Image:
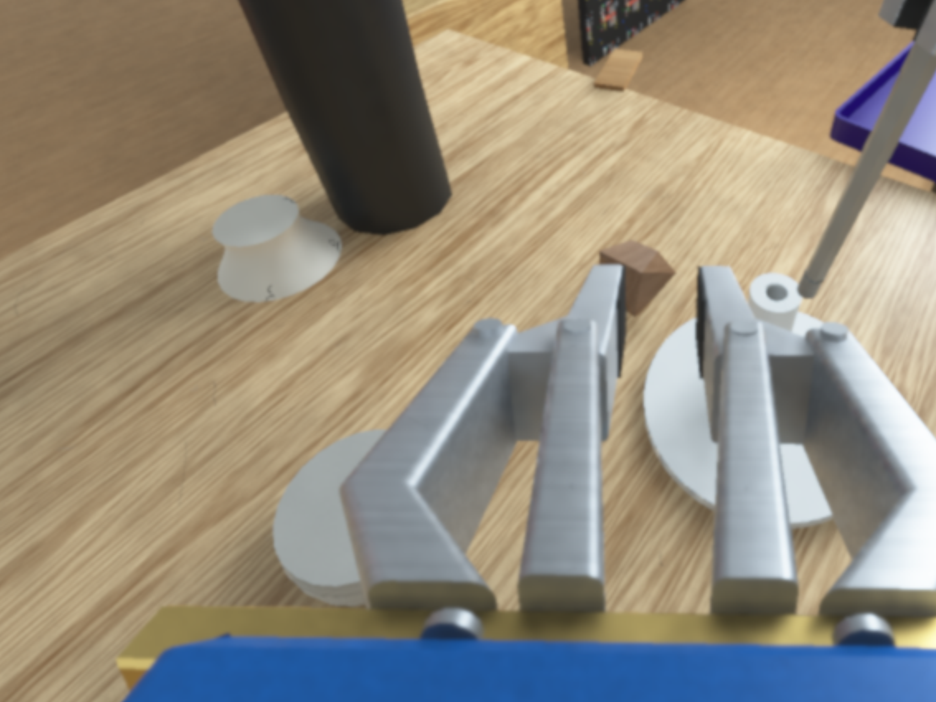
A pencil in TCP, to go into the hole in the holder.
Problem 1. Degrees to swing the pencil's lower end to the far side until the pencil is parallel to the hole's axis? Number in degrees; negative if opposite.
-7
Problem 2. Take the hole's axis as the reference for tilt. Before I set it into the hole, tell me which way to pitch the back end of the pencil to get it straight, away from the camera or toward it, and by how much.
Away from the camera by 7°
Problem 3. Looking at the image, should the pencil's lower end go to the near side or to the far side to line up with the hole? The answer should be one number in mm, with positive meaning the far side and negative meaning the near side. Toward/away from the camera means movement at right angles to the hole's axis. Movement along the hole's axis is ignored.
6
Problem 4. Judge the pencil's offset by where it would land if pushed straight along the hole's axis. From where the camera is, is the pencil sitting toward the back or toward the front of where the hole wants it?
front
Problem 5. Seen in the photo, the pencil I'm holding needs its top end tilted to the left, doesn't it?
Yes
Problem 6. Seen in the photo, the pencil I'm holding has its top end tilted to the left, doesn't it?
No
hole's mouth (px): (776, 292)
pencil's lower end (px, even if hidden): (805, 292)
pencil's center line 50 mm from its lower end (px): (852, 199)
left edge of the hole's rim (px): (765, 289)
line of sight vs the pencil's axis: 37°
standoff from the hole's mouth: 10 mm
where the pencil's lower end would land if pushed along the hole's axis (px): (800, 310)
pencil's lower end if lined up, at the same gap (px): (780, 273)
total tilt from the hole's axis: 9°
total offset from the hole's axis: 12 mm
